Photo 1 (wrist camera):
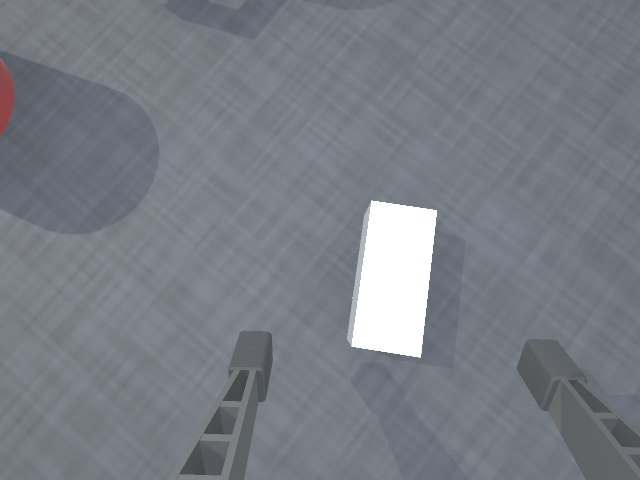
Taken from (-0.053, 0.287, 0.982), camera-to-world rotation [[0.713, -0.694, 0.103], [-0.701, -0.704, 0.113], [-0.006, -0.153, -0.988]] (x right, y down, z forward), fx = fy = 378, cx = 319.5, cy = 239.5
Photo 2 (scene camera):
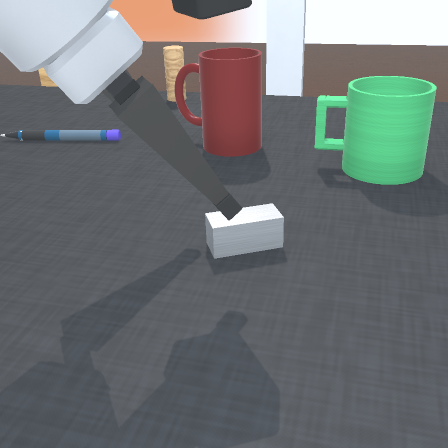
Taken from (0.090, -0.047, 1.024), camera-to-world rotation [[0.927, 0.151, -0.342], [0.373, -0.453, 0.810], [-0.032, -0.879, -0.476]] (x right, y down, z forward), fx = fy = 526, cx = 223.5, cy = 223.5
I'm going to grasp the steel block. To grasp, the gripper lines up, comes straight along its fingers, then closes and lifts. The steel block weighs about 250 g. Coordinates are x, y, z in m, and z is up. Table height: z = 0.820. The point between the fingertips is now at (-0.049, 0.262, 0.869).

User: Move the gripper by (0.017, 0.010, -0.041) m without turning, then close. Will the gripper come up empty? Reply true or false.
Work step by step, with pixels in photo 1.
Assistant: Open fingertips: (299, 285) and (476, 290)
Their height above the table: 0.008 m
Way in: clear.
The fingers overlap it by 0.024 m from their tips.
Width at the pads: 0.025 m
Once gripped, the pads press on it head-on.
Weight: about 250 g
Center of mass: (389, 278)
The pads can hold that.
Answer: false

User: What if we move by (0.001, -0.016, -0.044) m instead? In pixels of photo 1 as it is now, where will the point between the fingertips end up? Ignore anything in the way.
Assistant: (405, 362)

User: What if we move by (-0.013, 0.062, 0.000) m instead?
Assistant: (216, 231)

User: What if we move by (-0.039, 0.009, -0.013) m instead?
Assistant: (280, 416)

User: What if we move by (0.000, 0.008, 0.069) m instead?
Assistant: (465, 383)

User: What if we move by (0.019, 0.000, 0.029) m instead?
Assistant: (480, 306)
